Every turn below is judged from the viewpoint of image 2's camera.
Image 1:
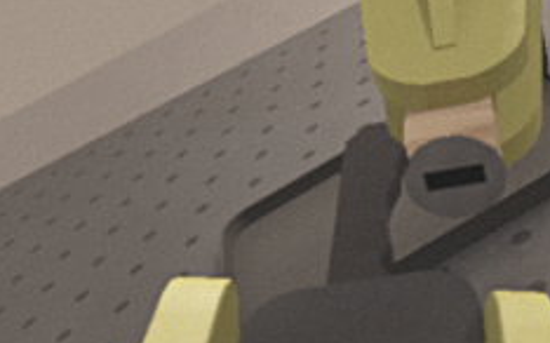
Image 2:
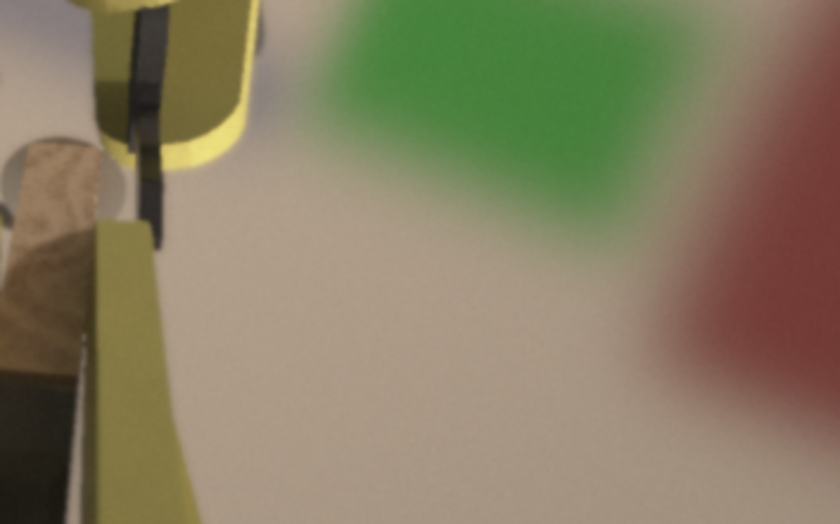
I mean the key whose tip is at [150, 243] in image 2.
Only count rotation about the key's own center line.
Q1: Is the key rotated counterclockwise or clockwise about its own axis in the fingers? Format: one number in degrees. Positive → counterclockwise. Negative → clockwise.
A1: -16
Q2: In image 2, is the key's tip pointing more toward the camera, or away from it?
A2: Toward
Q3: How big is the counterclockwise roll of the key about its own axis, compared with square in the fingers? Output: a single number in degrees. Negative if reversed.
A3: -16
